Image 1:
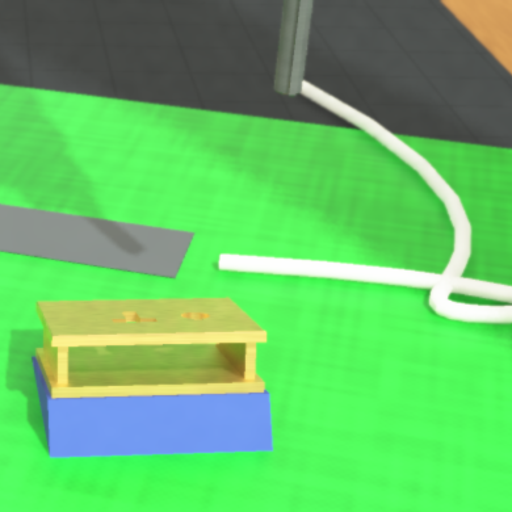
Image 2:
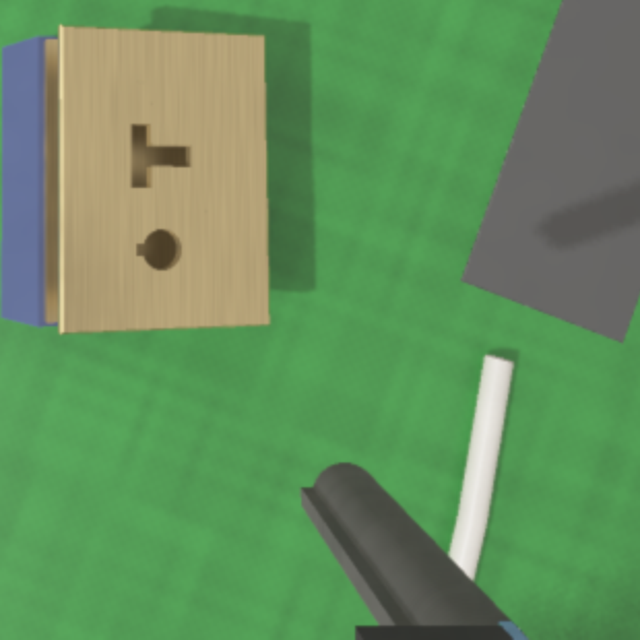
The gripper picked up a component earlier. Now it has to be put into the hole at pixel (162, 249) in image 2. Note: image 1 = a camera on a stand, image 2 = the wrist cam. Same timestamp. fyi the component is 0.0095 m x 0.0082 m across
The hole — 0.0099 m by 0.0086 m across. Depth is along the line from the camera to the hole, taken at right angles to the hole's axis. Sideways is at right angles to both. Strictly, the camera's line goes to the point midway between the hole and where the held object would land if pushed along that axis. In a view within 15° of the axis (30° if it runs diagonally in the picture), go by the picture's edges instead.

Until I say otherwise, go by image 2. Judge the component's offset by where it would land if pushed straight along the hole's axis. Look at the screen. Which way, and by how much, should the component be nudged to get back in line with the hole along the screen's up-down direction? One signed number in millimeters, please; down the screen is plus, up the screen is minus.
-23.6 mm

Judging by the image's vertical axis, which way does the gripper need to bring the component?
Up

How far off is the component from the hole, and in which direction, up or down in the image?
23.6 mm down

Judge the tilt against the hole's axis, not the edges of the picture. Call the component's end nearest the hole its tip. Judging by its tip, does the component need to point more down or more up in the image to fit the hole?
down

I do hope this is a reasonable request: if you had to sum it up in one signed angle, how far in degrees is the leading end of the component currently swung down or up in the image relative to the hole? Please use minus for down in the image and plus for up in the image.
+6°

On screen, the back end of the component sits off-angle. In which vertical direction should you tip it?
Up

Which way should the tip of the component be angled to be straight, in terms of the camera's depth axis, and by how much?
Toward the camera, 13°

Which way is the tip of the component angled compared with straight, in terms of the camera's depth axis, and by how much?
Away from the camera, 13°
